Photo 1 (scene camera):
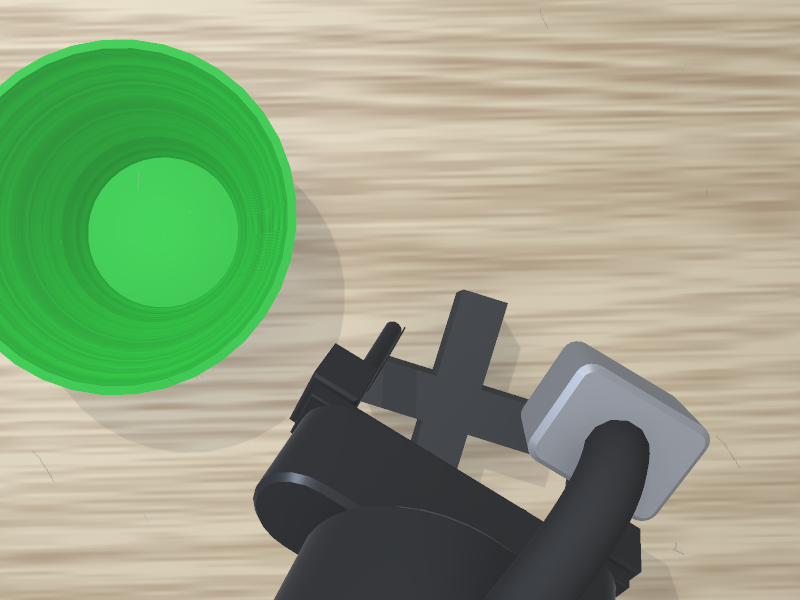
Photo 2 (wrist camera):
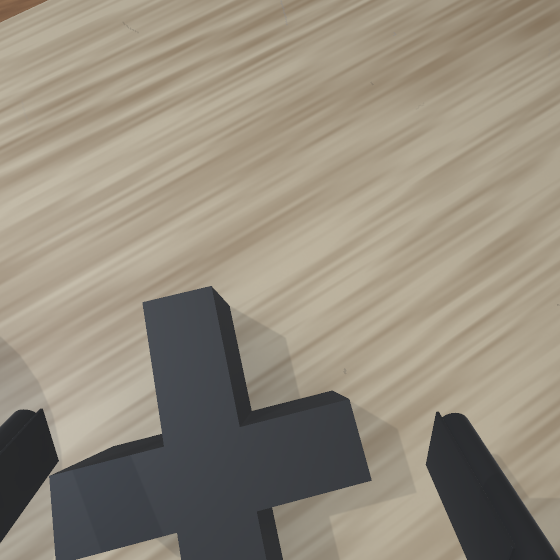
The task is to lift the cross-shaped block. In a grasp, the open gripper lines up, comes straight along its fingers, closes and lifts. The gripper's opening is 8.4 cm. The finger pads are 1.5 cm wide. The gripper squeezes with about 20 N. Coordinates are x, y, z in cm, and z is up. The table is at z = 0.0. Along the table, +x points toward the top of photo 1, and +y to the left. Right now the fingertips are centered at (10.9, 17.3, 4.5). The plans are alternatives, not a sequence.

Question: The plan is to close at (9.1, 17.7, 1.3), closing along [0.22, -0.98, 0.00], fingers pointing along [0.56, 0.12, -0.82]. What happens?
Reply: It's held firmly, and lifts cleanly.

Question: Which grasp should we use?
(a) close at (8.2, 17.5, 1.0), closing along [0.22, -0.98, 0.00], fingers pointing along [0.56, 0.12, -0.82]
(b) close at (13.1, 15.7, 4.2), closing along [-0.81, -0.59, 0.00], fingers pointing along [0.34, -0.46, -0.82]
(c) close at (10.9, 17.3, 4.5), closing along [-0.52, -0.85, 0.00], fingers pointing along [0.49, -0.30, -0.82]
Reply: (a)

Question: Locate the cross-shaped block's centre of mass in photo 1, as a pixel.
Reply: (449, 400)

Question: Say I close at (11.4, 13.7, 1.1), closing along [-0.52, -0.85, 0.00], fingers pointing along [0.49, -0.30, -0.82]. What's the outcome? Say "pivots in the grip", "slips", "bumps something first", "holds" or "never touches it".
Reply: bumps something first

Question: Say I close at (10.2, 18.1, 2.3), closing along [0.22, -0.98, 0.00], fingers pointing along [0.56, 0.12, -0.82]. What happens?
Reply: It's held firmly, and lifts cleanly.

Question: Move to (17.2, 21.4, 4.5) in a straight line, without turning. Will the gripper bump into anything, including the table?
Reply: Yes

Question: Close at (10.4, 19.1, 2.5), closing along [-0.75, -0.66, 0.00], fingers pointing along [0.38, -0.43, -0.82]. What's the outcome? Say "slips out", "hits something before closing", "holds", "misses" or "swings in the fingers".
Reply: holds

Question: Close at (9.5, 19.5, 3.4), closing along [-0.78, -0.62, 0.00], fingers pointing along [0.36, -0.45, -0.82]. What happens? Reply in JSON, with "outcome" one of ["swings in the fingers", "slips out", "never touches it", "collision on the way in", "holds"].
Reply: {"outcome": "slips out"}

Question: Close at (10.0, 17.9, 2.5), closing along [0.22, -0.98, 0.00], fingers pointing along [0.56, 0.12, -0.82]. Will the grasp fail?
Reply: No.

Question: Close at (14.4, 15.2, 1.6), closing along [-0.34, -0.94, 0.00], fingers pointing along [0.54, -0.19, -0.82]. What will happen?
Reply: It's held firmly, and lifts cleanly.

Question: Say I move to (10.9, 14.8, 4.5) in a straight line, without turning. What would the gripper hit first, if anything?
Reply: Nothing

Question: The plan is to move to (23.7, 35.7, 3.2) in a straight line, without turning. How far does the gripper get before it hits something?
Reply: About 4.3 cm
